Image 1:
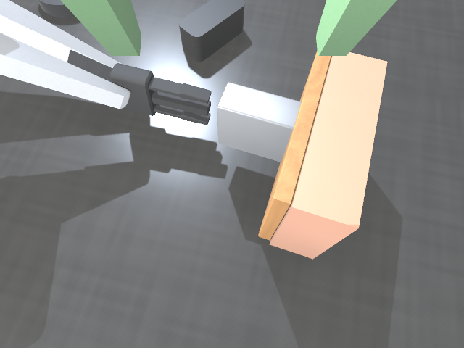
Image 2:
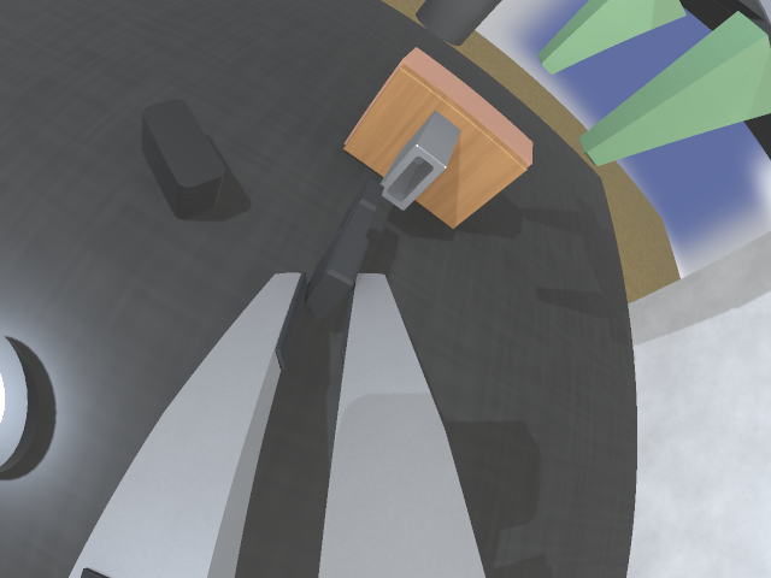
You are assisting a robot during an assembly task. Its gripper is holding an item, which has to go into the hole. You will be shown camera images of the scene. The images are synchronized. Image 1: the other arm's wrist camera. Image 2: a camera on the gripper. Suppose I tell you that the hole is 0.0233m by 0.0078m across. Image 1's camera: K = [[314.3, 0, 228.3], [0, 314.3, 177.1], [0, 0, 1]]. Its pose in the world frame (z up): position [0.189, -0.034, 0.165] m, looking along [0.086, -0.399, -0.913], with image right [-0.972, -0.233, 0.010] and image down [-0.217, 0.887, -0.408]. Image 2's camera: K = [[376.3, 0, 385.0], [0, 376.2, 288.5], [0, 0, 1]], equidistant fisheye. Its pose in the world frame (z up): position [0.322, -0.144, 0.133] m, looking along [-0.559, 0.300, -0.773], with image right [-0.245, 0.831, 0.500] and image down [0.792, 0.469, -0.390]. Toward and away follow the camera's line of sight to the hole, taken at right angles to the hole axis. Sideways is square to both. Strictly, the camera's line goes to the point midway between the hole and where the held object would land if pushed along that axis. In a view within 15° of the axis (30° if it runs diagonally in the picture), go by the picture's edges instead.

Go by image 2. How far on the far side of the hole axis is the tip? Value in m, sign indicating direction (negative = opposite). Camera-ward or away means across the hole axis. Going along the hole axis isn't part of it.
0.0102
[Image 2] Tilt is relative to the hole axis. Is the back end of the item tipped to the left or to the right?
right
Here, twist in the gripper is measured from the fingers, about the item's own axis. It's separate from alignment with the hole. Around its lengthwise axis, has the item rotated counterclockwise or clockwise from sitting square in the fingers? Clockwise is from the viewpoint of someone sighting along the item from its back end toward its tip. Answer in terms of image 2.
Clockwise
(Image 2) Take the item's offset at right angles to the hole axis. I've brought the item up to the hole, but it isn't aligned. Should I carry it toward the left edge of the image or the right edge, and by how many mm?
The right edge, 10.9 mm
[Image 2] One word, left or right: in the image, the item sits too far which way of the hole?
left
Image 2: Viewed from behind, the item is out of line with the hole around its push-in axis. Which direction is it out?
Counterclockwise
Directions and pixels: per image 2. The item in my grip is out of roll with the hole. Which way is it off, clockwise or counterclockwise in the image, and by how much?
Counterclockwise, by 2°.
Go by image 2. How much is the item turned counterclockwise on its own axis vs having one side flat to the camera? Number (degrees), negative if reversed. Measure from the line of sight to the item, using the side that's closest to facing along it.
-9
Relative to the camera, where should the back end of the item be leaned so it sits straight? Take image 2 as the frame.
Away from the camera
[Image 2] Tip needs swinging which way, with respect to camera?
Toward the camera.
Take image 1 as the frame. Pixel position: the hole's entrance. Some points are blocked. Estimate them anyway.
[222, 114]
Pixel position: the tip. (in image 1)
[209, 108]
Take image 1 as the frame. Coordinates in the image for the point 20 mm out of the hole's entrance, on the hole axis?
[181, 102]
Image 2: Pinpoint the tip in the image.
[364, 199]
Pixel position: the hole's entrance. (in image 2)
[409, 180]
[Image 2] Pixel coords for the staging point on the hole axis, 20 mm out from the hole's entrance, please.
[392, 212]
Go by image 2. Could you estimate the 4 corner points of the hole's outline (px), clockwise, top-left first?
[418, 154], [435, 167], [401, 202], [385, 191]
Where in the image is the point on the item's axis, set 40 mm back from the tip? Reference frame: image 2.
[331, 279]
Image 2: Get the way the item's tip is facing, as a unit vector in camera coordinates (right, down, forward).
[0.22, -0.77, 0.60]
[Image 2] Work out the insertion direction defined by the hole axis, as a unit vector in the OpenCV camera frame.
[0.32, -0.75, 0.58]
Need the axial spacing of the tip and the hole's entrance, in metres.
0.0103 m
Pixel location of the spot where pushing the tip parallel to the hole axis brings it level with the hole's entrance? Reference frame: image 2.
[374, 184]
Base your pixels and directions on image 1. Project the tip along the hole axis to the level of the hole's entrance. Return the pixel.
[228, 114]
